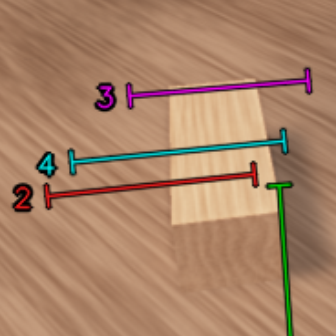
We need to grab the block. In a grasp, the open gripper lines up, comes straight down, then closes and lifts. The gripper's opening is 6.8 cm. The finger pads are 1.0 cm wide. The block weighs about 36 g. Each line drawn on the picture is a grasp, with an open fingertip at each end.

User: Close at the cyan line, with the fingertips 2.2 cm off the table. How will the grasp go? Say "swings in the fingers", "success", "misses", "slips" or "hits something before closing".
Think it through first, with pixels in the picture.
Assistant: Open fingertips: (72, 162) and (284, 141)
Way in: clear.
The fingers overlap it by 0.5 cm from their tips.
Width at the pads: 3.0 cm
Once gripped, the pads press on it head-on.
Weight: about 36 g
Center of mass: (221, 175), 0.4 cm horizontally from the middle of where it's gripped
The pads can hold that.
Answer: success
